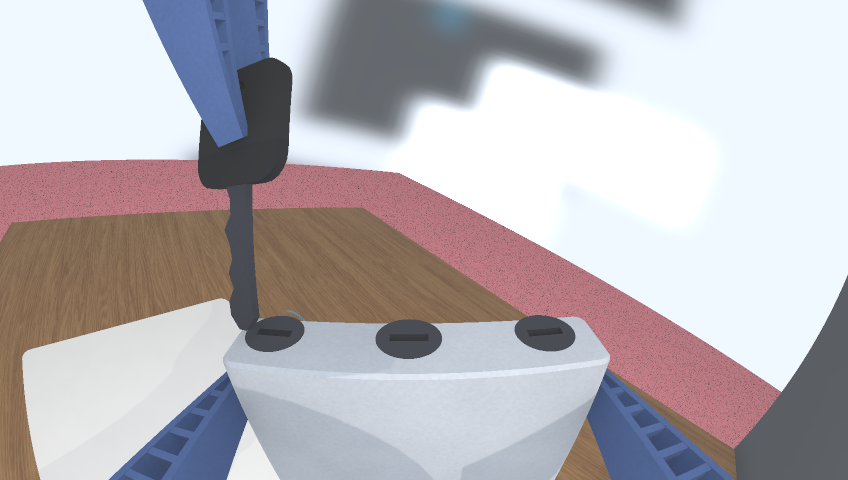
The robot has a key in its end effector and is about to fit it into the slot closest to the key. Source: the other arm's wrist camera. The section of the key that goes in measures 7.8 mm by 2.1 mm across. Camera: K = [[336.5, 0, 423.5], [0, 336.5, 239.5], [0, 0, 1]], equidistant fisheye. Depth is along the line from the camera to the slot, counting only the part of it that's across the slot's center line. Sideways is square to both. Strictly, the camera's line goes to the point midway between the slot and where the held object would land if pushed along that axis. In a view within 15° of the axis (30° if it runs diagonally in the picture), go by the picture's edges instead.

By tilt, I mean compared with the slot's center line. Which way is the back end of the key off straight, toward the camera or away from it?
Away from the camera, by 15°.
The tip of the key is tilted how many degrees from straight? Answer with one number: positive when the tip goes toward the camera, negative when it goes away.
+15°
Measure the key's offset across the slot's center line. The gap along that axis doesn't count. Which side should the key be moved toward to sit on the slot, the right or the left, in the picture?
right
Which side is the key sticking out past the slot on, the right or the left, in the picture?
left
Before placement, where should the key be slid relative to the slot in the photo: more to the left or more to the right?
It should be slid more to the right.
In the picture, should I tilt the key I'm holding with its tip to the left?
No
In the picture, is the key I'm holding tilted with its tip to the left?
Yes
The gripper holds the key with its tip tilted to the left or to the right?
The tip is tilted to the left.
